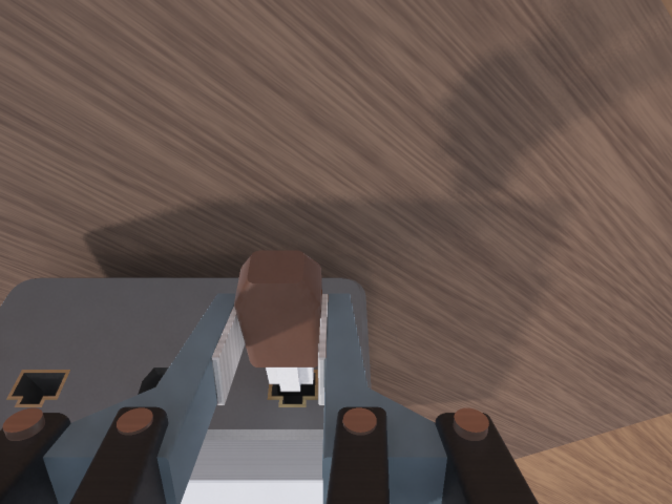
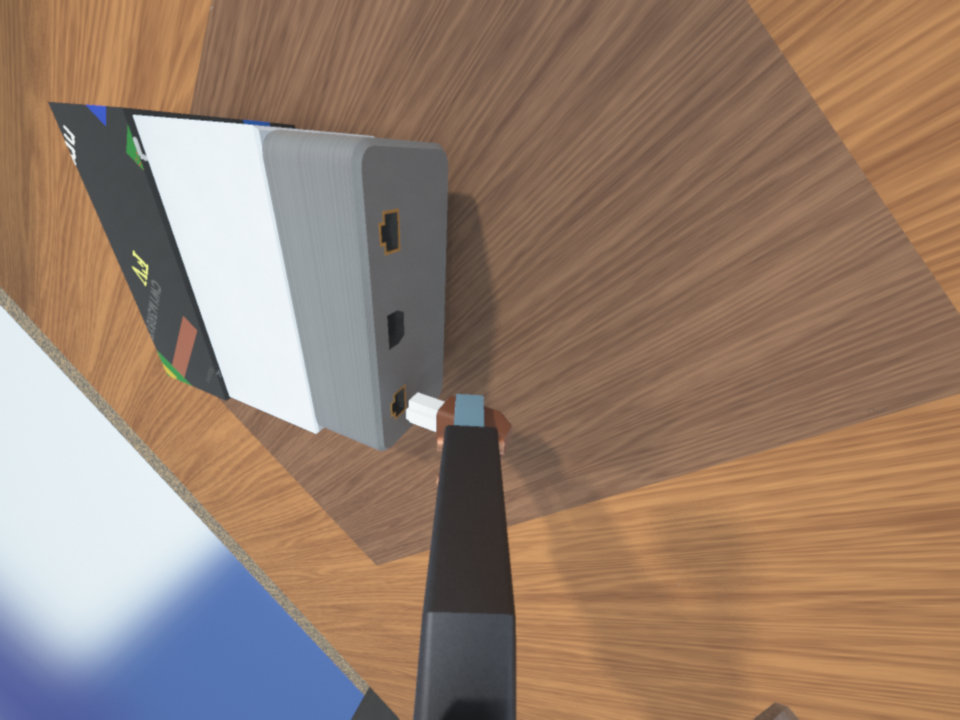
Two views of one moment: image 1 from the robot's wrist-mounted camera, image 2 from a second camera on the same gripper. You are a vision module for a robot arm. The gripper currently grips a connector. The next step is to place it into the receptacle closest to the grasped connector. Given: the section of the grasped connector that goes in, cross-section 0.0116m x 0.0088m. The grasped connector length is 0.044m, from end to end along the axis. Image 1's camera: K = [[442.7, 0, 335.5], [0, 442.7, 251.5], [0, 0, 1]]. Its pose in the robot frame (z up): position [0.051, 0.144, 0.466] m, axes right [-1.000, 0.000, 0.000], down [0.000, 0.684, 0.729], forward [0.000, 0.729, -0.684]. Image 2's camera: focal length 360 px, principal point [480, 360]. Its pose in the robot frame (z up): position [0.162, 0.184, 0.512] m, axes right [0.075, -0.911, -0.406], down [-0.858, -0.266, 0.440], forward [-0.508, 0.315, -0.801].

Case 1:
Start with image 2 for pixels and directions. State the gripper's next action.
It's lined up and straight, so guide it straight in.
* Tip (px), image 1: [292, 372]
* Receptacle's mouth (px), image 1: [293, 384]
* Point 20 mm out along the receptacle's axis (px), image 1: [288, 347]
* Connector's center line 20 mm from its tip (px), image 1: [286, 331]
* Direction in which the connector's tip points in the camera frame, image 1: [0.00, 0.69, 0.73]
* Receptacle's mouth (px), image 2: [399, 402]
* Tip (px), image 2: [413, 407]
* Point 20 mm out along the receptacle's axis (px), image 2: [439, 416]
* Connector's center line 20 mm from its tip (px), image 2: [454, 421]
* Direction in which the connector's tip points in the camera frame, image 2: [-0.91, -0.27, 0.31]
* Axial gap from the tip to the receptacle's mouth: 0.69 cm
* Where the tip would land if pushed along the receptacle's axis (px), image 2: [399, 402]
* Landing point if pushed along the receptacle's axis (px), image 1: [293, 384]
